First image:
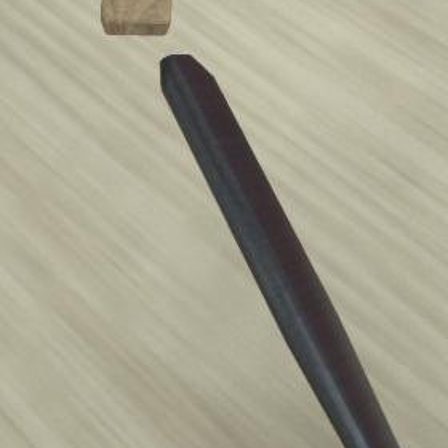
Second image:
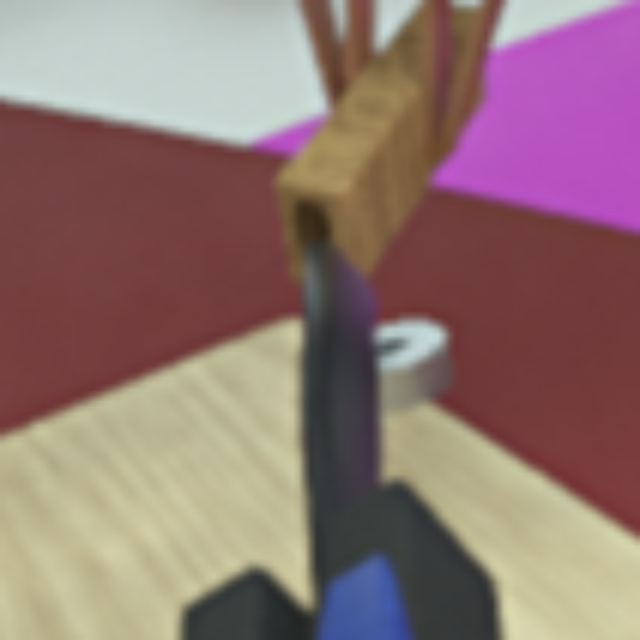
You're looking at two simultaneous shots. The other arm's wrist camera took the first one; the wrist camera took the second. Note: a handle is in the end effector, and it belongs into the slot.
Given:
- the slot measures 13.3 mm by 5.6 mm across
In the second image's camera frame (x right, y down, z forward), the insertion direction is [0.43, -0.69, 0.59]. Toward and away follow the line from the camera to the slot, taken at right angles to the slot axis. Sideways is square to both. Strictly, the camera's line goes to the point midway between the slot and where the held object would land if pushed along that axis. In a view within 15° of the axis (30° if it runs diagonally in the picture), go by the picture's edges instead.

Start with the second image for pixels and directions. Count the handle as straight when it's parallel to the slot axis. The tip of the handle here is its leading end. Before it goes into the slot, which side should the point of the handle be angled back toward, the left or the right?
It should be angled back toward the right.

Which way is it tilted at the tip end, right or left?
left

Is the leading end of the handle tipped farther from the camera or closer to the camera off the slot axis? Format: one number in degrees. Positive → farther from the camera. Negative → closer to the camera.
26

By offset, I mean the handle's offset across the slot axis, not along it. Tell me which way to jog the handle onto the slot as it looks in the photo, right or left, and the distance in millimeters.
Left, 4.4 millimeters

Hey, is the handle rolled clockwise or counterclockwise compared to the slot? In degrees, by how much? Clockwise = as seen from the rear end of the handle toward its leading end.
counterclockwise, 34 degrees

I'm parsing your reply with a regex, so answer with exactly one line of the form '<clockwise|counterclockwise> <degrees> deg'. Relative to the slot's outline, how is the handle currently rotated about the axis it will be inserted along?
counterclockwise 34 deg

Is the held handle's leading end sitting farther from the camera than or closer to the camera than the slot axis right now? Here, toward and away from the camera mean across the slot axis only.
closer

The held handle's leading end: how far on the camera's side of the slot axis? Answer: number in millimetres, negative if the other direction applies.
3.8
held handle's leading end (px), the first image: (175, 58)
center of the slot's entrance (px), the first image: (135, 29)
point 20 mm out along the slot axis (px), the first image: (132, 171)
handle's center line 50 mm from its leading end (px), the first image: (353, 408)
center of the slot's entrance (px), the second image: (314, 240)
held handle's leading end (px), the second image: (340, 263)
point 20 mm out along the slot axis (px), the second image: (243, 339)
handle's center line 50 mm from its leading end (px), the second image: (341, 491)
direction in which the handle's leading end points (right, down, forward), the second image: [0.00, -0.55, 0.84]
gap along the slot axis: 4.1 mm
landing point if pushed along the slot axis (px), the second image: (354, 243)
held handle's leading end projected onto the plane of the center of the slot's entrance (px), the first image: (176, 30)

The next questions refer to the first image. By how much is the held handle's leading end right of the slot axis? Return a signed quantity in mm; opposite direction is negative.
5.8
